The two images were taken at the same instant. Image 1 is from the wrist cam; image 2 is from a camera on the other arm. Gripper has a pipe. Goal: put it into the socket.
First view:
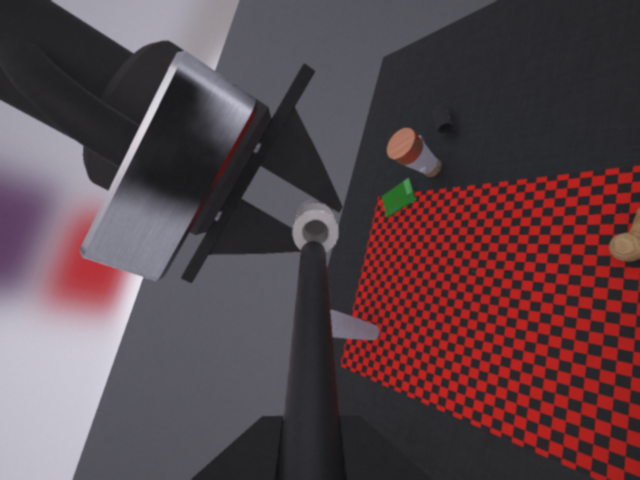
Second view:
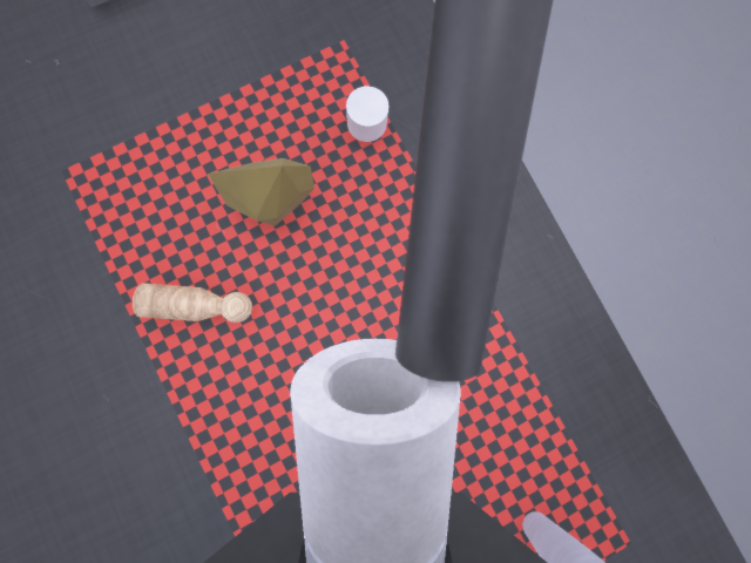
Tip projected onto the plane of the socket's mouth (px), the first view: (313, 252)

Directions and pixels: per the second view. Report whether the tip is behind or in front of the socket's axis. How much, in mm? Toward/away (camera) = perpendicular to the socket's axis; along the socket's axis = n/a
Behind, 4.4 mm
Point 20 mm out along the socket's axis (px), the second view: (375, 213)
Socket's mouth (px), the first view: (315, 232)
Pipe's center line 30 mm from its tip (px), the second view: (477, 101)

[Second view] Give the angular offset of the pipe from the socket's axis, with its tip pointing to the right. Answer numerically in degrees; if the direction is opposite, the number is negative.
-5
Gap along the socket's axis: 0.7 mm

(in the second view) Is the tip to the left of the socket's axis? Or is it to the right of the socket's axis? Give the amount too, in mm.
Right, 7.5 mm
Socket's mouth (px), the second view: (375, 379)
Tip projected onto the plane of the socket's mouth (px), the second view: (437, 362)
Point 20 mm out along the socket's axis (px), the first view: (316, 244)
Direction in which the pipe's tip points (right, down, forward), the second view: [-0.08, 0.94, 0.33]
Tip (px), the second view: (437, 357)

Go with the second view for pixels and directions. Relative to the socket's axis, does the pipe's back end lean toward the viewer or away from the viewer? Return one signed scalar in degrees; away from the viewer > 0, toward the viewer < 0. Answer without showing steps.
3

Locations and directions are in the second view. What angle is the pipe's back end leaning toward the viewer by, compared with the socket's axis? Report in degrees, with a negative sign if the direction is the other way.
-3
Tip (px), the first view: (313, 252)
